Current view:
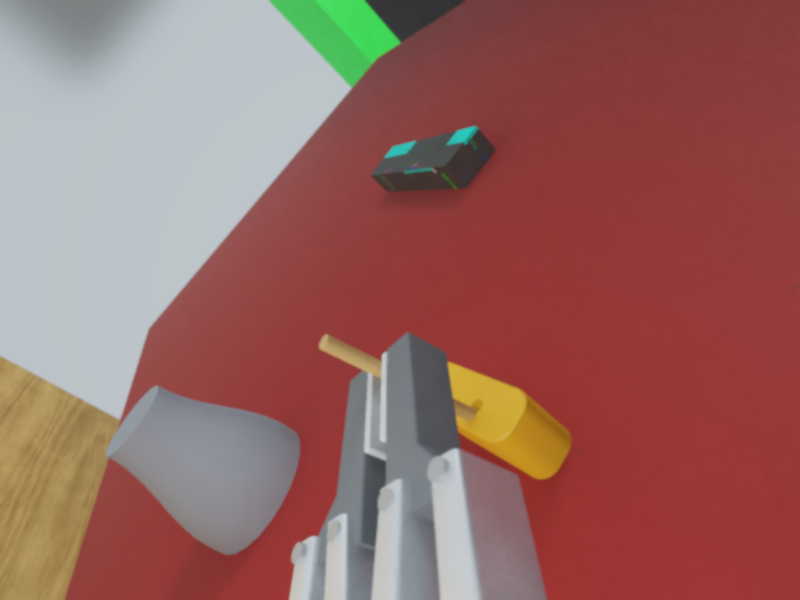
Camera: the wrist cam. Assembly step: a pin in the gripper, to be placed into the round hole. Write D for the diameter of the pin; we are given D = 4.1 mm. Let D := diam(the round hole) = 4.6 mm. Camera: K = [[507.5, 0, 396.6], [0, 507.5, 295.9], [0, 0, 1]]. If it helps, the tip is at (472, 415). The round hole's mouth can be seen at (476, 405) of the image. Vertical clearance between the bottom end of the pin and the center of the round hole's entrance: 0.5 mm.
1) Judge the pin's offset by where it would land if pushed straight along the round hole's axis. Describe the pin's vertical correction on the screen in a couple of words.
Move it up
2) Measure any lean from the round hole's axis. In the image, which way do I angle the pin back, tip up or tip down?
Tip down
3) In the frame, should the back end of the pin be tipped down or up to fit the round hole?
up
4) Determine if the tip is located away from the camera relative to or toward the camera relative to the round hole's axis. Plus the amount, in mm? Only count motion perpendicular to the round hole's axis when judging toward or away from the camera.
toward, 1.4 mm
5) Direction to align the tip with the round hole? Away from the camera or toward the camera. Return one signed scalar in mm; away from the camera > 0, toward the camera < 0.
1.4
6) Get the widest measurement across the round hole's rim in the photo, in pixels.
15 px
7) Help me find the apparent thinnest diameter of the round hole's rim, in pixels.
10 px
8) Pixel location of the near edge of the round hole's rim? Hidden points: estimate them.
(480, 409)
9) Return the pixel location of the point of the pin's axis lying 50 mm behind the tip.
(329, 344)
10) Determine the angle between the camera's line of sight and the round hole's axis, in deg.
51°
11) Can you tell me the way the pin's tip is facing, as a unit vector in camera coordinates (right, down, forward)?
[0.78, 0.46, 0.42]
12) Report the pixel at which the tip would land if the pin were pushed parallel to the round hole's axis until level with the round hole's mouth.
(473, 415)
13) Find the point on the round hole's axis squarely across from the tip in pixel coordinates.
(475, 405)
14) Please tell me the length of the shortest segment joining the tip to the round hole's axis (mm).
3.3 mm
